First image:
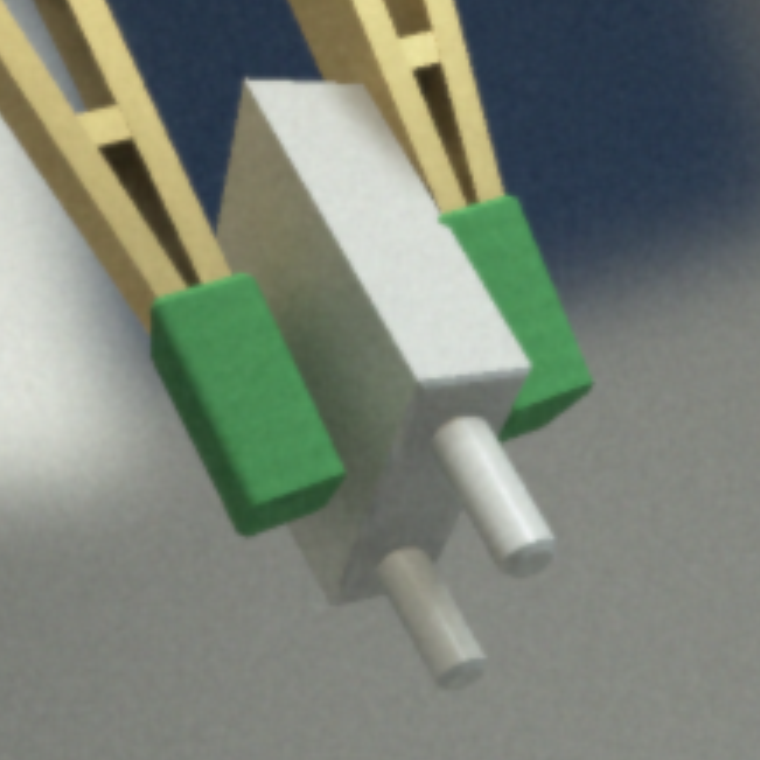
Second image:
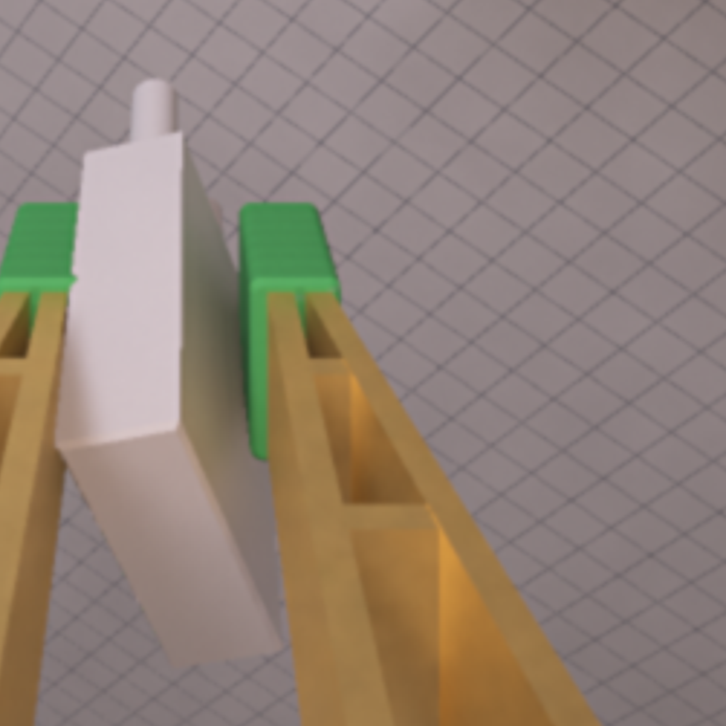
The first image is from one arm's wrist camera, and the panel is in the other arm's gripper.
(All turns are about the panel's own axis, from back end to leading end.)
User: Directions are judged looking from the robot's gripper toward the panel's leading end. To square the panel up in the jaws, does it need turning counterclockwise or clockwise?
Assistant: Clockwise
